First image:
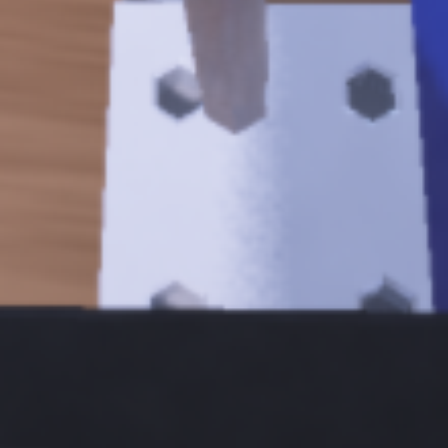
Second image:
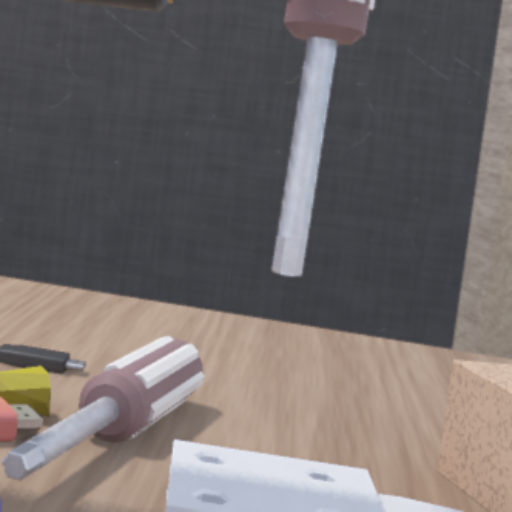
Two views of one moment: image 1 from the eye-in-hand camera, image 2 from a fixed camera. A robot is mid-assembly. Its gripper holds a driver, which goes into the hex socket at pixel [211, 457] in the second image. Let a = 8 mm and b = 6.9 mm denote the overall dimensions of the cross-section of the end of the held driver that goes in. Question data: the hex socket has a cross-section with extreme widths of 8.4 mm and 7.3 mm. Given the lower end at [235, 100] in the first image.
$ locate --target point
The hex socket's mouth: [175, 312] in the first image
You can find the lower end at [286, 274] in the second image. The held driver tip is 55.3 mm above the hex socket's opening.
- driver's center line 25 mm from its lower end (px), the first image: [226, 18]
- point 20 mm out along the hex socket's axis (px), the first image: [173, 285]
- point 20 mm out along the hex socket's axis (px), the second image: [220, 387]
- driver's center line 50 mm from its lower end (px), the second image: [314, 91]
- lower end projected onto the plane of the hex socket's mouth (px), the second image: [259, 474]
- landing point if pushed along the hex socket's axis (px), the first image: [226, 213]
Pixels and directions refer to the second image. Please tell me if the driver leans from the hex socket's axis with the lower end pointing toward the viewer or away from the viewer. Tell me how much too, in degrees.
toward, 4°
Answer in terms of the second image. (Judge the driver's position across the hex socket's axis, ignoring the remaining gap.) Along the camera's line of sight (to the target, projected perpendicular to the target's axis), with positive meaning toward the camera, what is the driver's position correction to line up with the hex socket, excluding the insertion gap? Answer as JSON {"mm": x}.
{"mm": -6.4}
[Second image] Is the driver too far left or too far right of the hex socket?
right
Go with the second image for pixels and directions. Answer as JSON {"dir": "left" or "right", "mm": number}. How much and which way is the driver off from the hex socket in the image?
{"dir": "right", "mm": 13.5}
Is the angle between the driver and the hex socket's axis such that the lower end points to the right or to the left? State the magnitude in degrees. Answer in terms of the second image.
left, 1°
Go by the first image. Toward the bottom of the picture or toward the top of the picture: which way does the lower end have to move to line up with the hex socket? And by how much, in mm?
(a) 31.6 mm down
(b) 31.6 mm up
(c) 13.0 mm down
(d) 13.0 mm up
c
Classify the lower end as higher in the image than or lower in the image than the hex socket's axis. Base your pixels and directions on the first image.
higher
